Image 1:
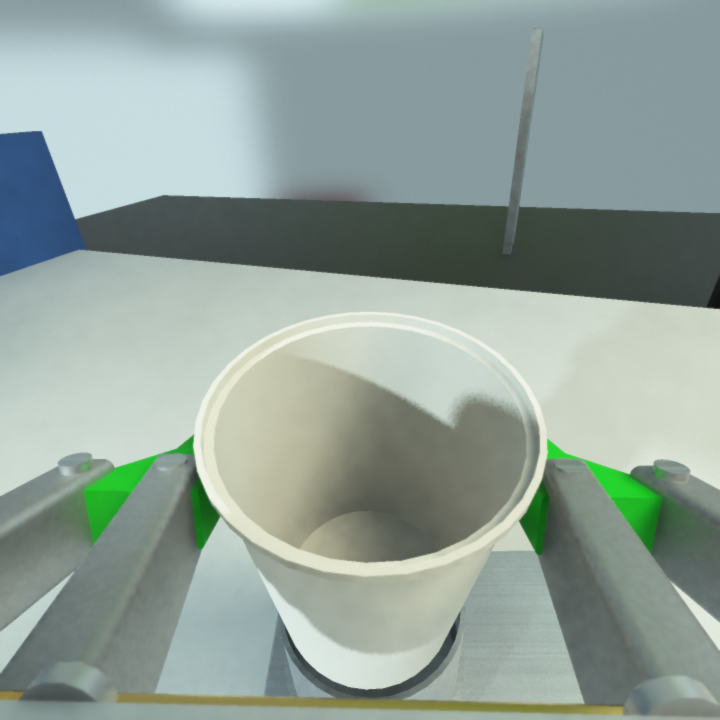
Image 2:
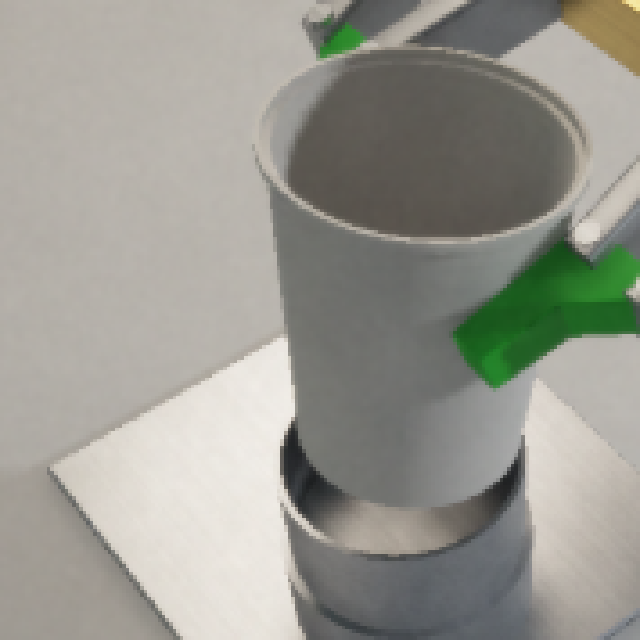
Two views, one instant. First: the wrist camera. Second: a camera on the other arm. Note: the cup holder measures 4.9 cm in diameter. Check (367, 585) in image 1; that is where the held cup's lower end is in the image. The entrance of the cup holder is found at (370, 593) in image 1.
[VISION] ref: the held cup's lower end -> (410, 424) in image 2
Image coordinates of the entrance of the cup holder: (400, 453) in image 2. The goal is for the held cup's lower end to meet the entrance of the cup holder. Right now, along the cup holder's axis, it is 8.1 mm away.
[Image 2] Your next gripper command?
Tilt the held cup's upper end 6° left and 6° closer to the camera, pivoting on its tip. Shift the held cup 3 mm left. Then push it straight in.
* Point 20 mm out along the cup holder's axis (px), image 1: (368, 548)
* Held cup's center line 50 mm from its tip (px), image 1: (368, 469)
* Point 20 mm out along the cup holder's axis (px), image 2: (394, 391)
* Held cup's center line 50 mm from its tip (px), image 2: (421, 223)
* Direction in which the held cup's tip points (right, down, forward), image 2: [-0.11, 0.66, 0.74]
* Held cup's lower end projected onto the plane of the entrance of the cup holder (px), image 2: (412, 448)
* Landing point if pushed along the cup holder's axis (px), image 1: (368, 603)

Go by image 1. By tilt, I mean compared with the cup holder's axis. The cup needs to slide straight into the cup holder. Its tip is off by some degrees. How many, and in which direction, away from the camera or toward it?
8 degrees, away from the camera.

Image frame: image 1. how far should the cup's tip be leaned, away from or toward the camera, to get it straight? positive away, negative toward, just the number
-8°
